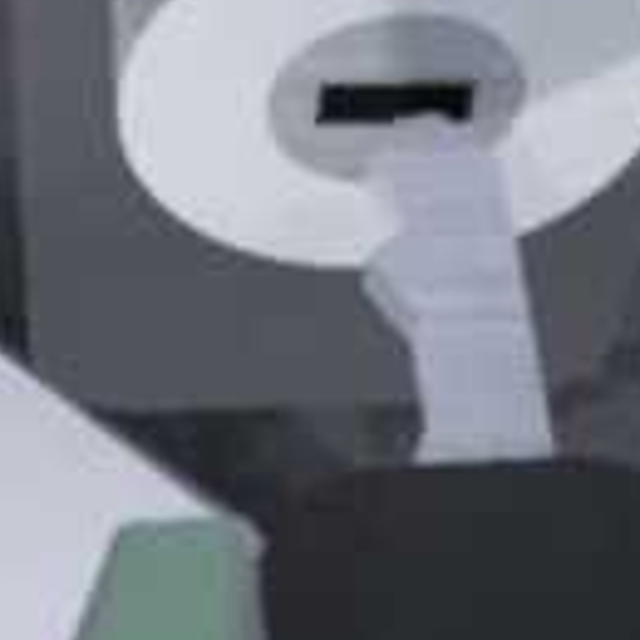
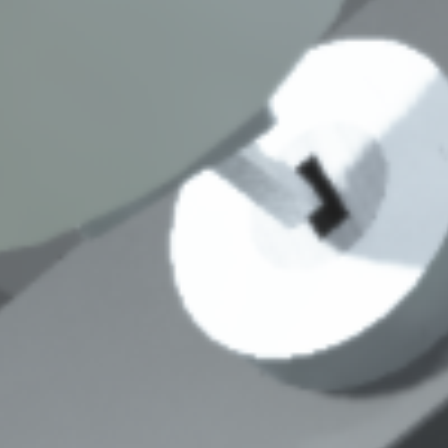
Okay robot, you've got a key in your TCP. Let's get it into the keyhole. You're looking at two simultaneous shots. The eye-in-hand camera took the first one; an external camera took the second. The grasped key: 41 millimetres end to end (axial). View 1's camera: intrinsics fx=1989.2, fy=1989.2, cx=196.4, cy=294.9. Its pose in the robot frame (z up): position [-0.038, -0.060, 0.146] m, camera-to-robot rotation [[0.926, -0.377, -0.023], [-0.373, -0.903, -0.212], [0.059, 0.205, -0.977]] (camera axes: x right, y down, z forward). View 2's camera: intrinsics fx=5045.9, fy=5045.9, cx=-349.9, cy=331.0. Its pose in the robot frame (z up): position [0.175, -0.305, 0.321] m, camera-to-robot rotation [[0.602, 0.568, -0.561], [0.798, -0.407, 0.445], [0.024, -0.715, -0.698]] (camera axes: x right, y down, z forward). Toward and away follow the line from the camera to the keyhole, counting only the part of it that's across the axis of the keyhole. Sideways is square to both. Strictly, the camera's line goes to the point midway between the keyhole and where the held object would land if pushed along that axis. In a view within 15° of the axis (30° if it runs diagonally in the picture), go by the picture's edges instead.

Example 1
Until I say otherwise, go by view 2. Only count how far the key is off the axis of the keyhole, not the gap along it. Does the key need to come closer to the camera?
No.

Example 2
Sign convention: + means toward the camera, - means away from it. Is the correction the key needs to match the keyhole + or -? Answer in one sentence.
The correction is -.

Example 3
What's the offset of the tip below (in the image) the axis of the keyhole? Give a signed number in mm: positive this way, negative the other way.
1.3
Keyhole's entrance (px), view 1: (395, 103)
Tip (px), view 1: (417, 133)
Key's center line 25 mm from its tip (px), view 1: (485, 572)
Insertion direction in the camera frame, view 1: [-0.05, -0.82, 0.57]
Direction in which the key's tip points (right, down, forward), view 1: [-0.05, -0.82, 0.57]
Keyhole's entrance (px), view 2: (317, 196)
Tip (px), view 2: (304, 206)
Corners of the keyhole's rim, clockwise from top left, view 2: (283, 176), (314, 151), (351, 216), (319, 242)
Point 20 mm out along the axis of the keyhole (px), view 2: (176, 89)
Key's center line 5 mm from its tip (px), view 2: (270, 180)
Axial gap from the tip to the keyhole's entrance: 1.2 mm
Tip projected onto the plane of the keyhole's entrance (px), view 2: (313, 213)
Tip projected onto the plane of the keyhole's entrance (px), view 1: (414, 115)
